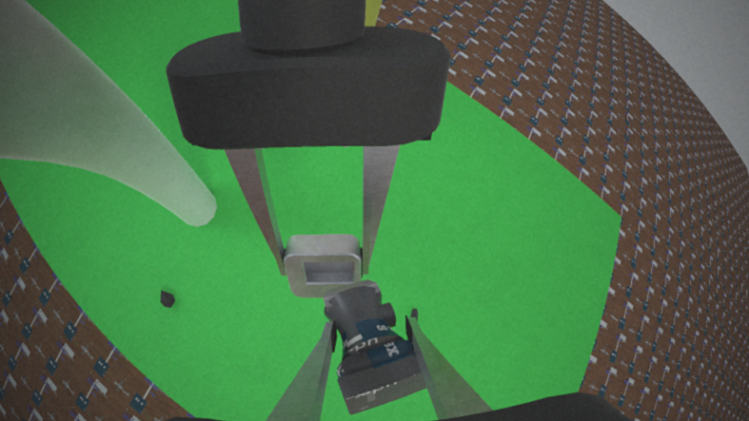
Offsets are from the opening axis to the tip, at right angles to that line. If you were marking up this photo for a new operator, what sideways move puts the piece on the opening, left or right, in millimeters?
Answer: Left, 11.7 mm

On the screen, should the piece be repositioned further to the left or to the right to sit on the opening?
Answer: It should be repositioned further to the left.

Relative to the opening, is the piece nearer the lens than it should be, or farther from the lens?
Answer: Nearer

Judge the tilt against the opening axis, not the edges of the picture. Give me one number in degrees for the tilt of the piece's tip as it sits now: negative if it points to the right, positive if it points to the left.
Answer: +16°

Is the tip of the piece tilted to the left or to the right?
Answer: The tip is tilted to the left.
